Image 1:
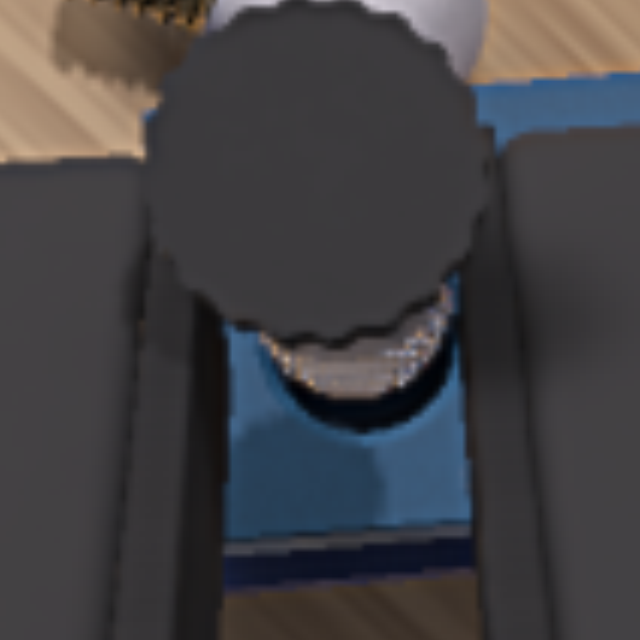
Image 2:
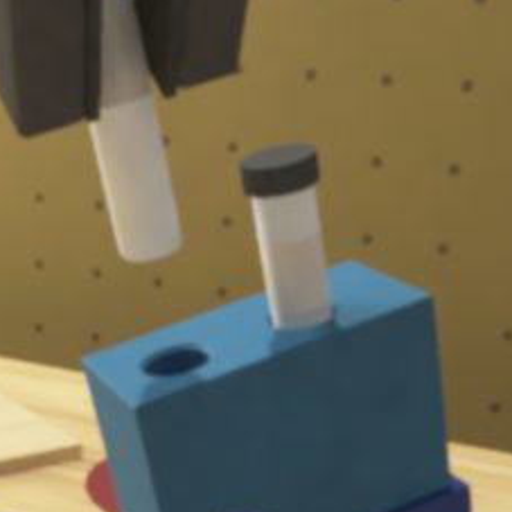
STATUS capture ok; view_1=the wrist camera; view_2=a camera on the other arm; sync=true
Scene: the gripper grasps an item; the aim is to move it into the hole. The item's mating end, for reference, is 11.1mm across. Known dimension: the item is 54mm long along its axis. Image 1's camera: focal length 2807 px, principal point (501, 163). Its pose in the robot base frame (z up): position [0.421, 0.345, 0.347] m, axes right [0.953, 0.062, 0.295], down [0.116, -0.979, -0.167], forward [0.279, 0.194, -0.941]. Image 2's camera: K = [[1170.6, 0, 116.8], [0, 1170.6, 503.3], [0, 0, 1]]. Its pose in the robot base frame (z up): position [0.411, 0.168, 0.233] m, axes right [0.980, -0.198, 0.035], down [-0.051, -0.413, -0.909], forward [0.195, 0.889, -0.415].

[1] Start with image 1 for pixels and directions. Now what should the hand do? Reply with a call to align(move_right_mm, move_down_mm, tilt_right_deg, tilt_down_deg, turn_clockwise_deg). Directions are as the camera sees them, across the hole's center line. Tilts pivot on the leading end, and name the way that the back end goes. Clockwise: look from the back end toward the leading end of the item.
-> align(0.0, 0.2, 0, 0, 0)
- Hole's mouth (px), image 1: (363, 338)
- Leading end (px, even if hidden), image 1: (354, 302)
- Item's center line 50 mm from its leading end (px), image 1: (318, 178)
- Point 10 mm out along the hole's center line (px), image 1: (359, 323)
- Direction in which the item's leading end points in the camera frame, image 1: [-0.02, 0.15, 0.99]
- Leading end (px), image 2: (151, 250)
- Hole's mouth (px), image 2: (176, 359)
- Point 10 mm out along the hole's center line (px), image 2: (165, 309)
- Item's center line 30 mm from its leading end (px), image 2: (113, 76)
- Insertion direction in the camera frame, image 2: [0.22, 0.84, 0.49]
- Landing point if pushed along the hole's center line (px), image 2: (175, 359)
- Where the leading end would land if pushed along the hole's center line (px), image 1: (363, 335)
